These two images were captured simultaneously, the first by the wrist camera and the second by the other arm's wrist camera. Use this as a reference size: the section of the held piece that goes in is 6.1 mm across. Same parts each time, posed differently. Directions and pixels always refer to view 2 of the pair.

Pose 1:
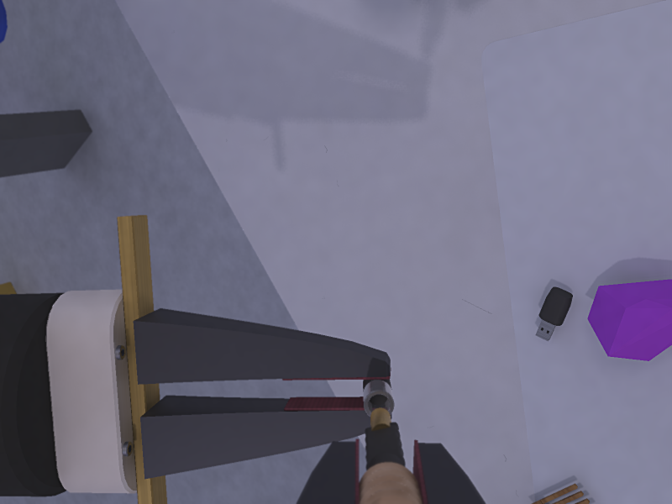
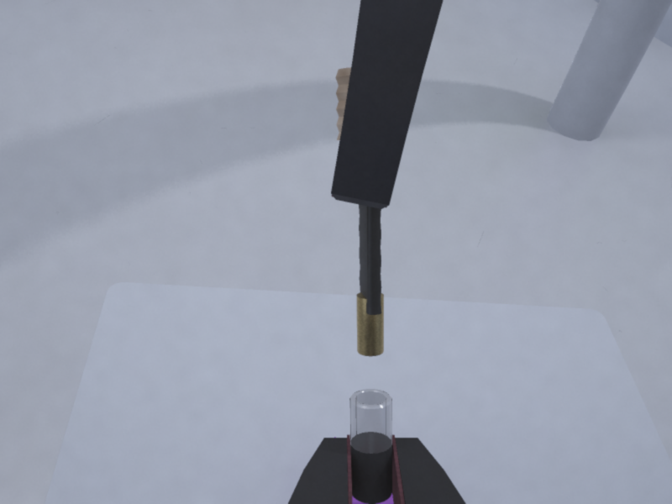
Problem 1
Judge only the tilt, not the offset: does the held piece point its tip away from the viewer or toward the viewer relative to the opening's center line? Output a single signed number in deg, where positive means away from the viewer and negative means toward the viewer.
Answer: 0
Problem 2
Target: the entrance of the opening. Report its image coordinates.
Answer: [370, 397]
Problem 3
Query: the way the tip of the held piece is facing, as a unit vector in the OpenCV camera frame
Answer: [0.02, 0.98, 0.20]

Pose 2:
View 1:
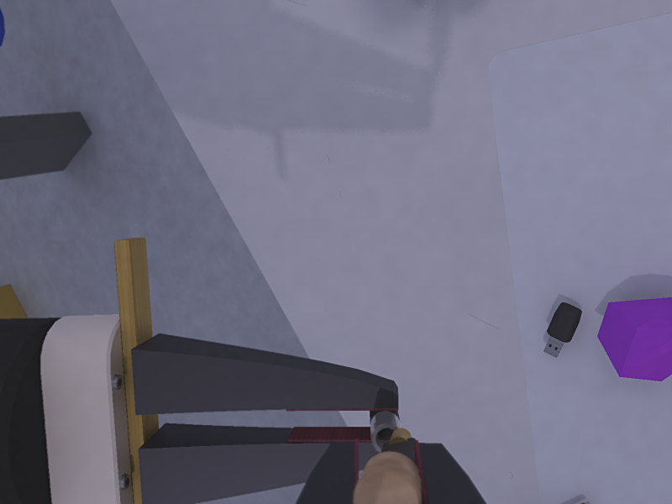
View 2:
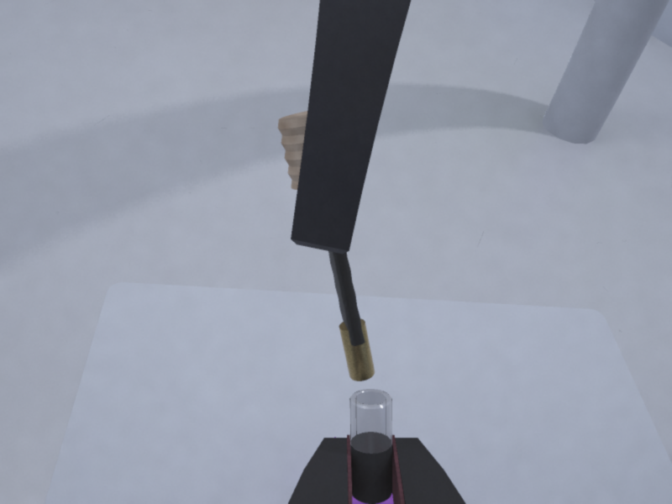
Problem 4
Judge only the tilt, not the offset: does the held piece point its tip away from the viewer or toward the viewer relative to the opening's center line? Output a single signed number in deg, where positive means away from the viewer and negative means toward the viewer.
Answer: 7
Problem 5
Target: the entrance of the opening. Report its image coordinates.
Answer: [370, 397]
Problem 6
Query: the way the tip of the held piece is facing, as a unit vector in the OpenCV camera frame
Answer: [0.19, 0.93, 0.31]
